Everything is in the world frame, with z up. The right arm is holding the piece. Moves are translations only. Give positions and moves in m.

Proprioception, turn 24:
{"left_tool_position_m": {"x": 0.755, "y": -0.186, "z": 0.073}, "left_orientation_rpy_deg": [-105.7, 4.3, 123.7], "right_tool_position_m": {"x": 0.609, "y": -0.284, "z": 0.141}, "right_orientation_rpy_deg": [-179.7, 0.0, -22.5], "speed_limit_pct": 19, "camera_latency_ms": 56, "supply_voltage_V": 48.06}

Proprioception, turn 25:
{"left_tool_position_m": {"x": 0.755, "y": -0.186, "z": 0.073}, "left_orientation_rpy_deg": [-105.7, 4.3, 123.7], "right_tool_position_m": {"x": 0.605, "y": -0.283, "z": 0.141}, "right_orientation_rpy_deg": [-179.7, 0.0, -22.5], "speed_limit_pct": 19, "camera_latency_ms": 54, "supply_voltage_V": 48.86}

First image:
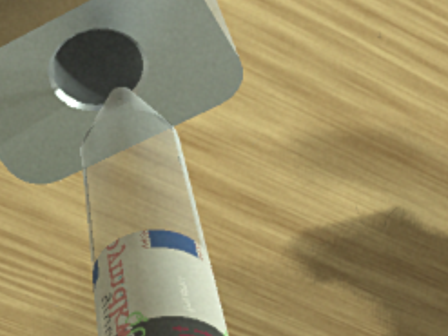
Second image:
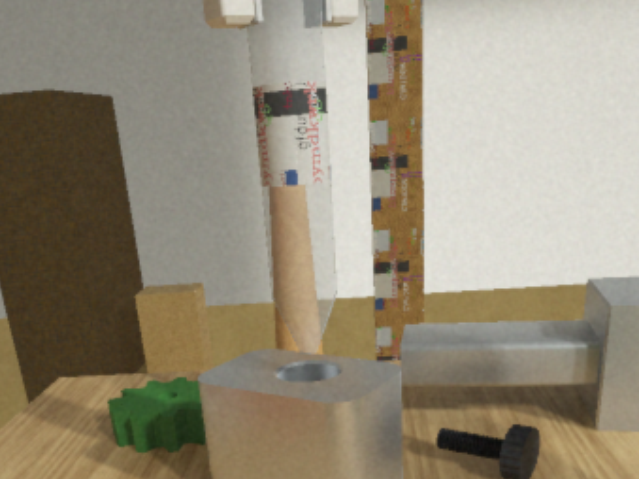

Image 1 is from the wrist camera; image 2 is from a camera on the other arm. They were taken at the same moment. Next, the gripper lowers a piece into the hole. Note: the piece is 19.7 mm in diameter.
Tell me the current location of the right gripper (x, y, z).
{"x": 0.605, "y": -0.283, "z": 0.141}
